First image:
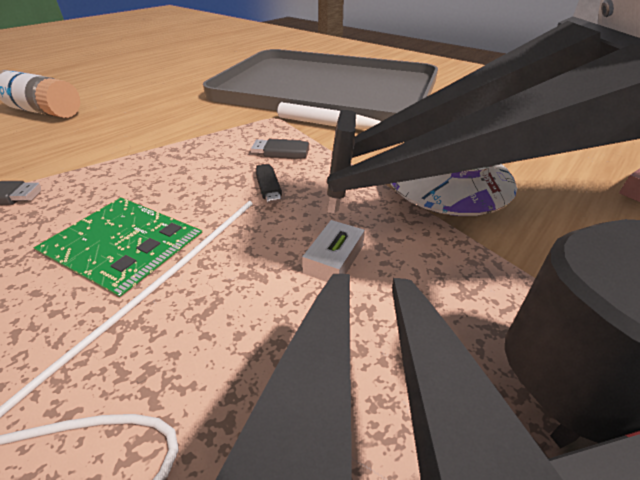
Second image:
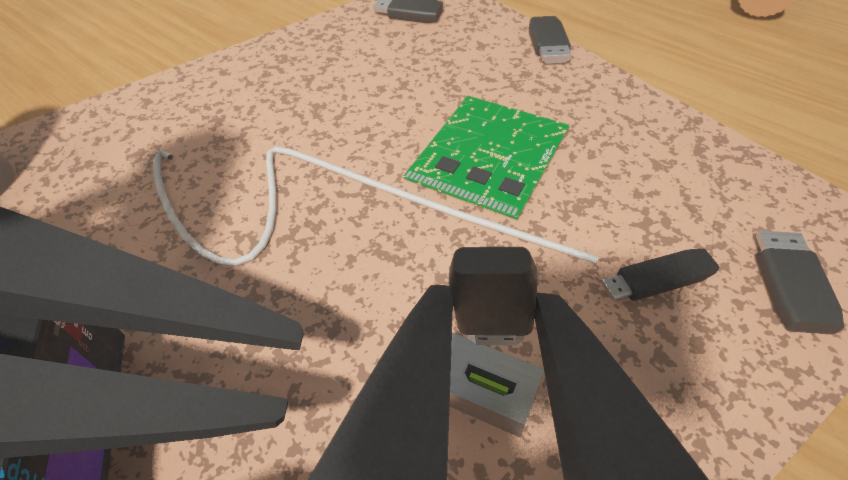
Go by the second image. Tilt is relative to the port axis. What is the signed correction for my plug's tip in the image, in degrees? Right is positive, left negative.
-5°

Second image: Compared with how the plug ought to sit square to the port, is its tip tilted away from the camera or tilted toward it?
Away from the camera

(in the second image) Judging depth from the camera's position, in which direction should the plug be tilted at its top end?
Away from the camera's position

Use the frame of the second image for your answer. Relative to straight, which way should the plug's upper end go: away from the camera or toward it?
Its upper end should go away from the camera.

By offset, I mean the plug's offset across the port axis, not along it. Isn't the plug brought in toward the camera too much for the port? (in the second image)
No

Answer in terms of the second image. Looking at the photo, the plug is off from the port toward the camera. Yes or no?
No

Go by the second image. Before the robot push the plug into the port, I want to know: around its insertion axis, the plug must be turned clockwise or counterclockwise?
Clockwise

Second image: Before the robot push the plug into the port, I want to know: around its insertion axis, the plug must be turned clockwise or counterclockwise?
Clockwise

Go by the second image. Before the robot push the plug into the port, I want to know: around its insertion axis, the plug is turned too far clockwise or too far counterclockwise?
Too far counterclockwise
